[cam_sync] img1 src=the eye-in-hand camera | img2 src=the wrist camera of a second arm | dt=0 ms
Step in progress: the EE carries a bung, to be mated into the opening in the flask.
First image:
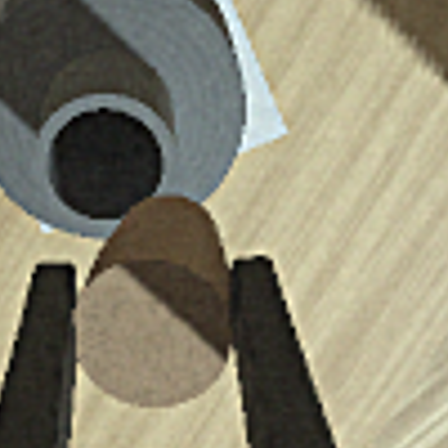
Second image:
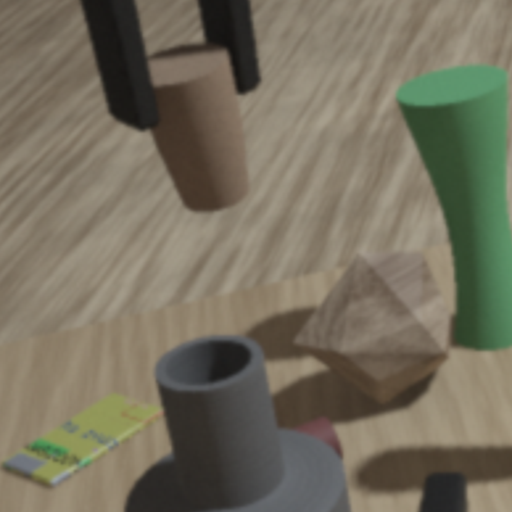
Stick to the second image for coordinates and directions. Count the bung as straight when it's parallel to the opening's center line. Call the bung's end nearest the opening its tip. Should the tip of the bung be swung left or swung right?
It should be swung left.
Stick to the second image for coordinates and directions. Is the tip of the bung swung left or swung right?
It's swung right.
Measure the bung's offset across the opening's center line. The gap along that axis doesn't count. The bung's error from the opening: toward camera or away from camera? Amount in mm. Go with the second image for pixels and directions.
Away from camera, 4.7 mm.
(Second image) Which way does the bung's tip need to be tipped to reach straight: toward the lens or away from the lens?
Toward the lens, by 3°.
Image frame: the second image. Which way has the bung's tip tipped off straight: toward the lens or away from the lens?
Away from the lens, by 3°.
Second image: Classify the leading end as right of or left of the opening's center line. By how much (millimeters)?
right, 9.0 mm
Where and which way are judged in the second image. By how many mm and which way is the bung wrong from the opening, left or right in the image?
9.0 mm right
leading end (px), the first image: (169, 242)
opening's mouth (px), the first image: (105, 164)
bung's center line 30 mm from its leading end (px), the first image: (152, 328)
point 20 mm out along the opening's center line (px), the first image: (102, 202)
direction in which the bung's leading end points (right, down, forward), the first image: [0.09, -0.27, 0.96]
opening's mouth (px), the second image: (208, 362)
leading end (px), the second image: (216, 195)
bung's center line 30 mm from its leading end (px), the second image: (181, 71)
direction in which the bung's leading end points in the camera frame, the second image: [0.13, 0.83, 0.54]
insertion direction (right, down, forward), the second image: [0.08, 0.87, 0.48]
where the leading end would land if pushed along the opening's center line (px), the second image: (245, 344)
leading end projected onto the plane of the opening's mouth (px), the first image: (164, 164)
